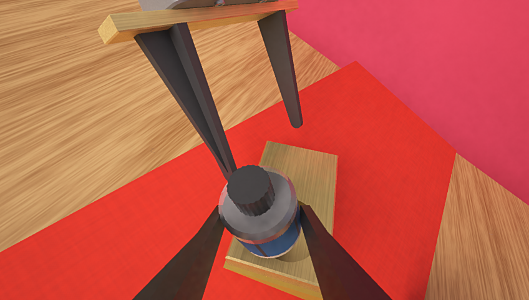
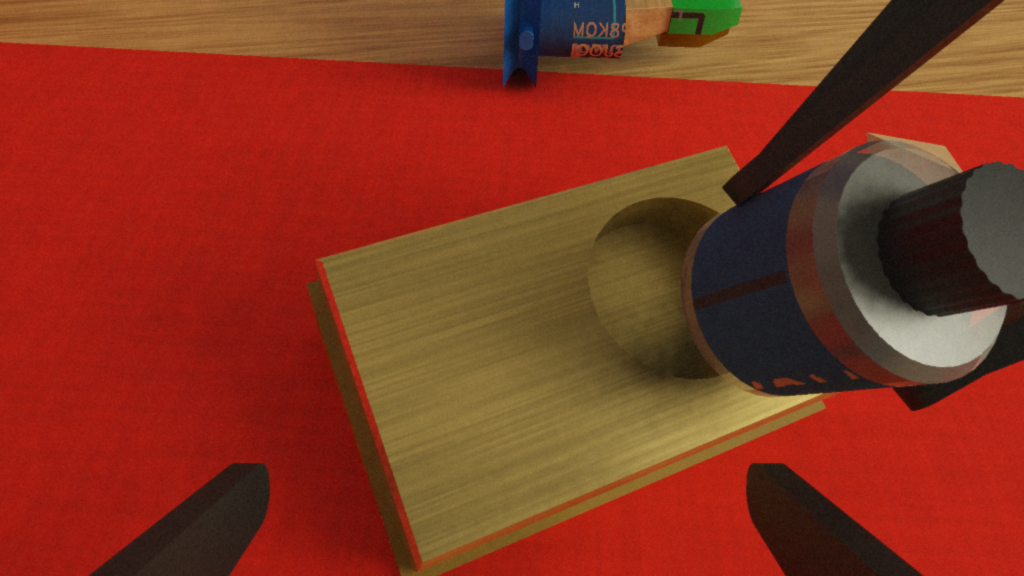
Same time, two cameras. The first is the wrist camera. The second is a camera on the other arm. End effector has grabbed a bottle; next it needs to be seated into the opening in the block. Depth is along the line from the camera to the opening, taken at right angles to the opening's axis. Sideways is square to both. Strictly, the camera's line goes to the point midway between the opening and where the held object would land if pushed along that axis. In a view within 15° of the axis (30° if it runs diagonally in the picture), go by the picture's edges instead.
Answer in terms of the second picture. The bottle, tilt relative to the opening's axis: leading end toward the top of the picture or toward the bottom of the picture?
up

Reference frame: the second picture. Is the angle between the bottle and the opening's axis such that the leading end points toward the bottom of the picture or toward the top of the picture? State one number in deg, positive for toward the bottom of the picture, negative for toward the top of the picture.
-13

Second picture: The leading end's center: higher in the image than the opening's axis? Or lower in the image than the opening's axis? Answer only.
lower

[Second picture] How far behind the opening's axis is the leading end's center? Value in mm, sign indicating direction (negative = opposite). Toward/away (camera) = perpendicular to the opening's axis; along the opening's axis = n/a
2.6

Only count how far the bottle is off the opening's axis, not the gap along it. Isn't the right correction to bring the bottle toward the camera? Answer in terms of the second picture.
Yes

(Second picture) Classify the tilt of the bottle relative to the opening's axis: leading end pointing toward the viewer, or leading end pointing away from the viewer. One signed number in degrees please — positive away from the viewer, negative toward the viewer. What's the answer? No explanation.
-2

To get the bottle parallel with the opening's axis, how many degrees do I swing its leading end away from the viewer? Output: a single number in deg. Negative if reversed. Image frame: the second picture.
2
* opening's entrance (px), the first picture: [288, 227]
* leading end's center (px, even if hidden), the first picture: [270, 224]
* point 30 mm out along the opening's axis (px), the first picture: [294, 204]
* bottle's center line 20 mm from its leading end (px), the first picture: [262, 210]
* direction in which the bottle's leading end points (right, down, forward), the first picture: [0.20, 0.60, 0.77]
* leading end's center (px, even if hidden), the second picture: [757, 301]
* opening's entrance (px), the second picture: [682, 283]
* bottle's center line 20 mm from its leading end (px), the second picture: [841, 278]
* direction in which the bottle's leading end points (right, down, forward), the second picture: [-0.33, 0.20, 0.92]
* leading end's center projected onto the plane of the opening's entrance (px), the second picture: [729, 320]
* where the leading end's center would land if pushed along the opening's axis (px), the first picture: [269, 231]
